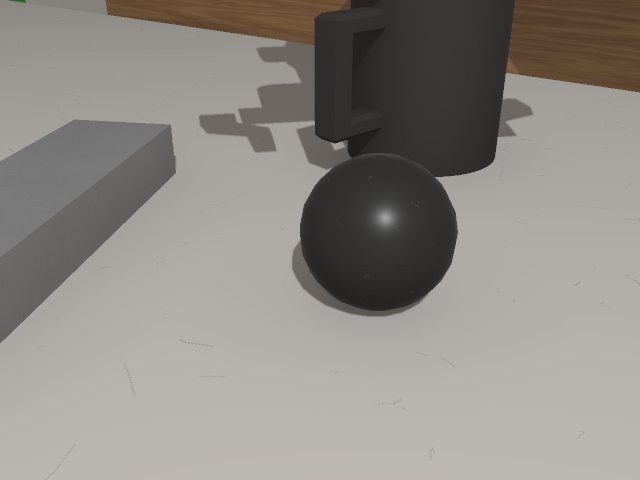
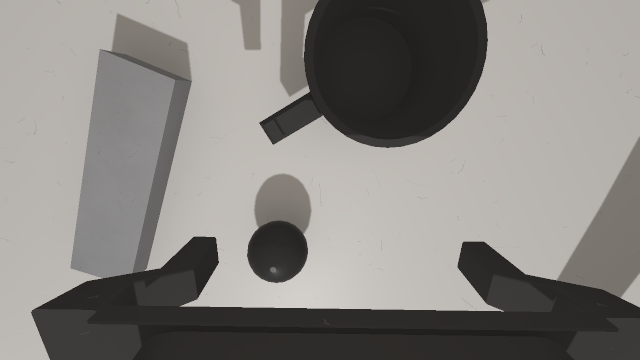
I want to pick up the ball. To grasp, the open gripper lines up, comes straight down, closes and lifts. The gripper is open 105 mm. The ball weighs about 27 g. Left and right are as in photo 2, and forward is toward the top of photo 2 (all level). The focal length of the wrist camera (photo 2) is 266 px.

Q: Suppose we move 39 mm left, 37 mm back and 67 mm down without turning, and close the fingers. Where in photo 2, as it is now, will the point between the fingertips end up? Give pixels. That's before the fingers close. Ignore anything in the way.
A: (276, 243)

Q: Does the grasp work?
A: Yes

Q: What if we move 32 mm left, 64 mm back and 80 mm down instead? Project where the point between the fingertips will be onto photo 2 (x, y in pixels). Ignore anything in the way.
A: (289, 263)

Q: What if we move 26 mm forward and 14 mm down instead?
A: (338, 185)

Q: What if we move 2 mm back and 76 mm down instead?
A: (331, 193)

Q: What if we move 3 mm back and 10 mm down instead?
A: (337, 245)
